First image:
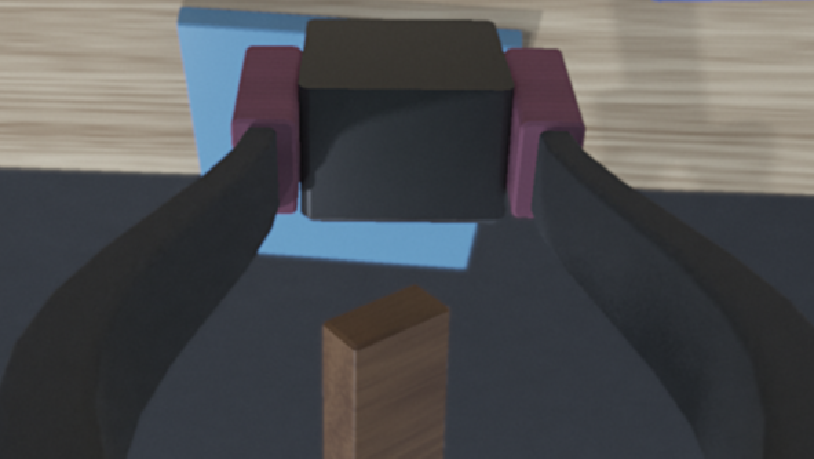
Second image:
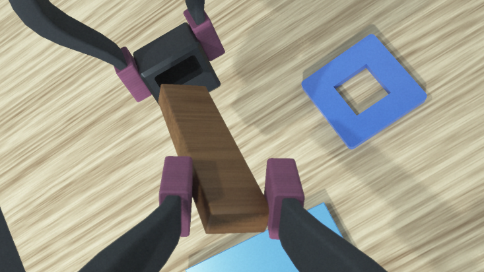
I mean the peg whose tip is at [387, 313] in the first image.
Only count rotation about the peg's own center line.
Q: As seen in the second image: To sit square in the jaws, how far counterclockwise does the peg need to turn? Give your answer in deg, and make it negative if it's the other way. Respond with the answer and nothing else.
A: 11

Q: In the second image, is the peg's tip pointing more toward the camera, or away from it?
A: away
